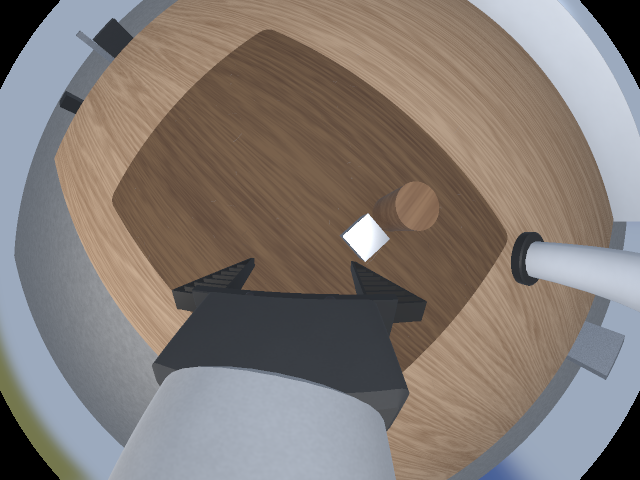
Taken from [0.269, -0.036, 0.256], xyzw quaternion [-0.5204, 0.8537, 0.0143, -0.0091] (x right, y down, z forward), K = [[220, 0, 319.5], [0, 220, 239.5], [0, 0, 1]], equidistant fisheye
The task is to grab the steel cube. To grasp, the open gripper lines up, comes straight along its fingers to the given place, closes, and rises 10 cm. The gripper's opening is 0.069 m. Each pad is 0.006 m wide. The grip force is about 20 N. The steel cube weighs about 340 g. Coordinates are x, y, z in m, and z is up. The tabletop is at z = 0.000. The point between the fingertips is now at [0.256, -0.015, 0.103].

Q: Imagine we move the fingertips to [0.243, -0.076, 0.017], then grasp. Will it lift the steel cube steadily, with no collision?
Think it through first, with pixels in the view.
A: Open fingertips: [332, 236] and [393, 238]
Their height above the table: 0.017 m
Way in: clear.
The fingers overlap it by 0.020 m from their tips.
Width at the pads: 0.049 m
Once gripped, the pads press on it head-on.
Weight: about 340 g
Center of mass: [363, 237]
The pads can hold that.
Answer: Yes

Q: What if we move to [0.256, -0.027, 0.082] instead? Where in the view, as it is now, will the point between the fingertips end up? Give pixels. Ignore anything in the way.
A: [317, 253]

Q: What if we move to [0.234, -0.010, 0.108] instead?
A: [310, 295]

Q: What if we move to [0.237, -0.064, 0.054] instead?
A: [362, 249]

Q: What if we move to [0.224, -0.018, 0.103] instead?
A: [326, 299]
